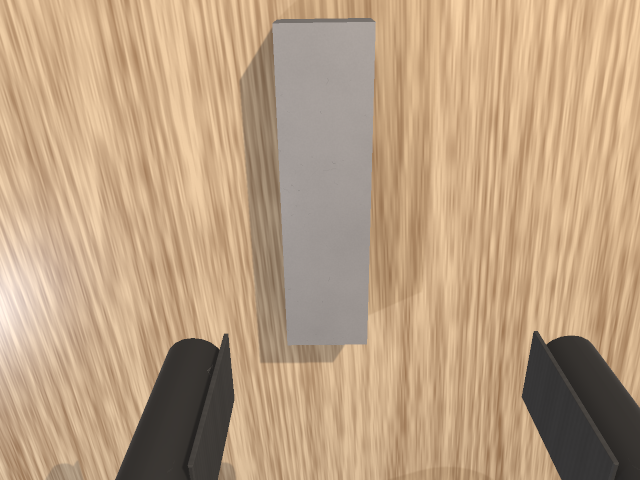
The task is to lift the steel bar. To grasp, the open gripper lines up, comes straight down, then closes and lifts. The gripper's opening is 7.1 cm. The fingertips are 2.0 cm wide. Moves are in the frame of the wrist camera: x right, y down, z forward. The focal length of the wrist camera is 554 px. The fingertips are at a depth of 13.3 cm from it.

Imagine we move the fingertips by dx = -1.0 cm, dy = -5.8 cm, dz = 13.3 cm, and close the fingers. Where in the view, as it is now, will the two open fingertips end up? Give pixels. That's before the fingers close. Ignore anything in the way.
(255, 182) and (402, 181)

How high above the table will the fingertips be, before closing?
1.8 cm

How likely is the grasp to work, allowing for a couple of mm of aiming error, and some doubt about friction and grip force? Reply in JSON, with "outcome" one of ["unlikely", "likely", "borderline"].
{"outcome": "likely"}
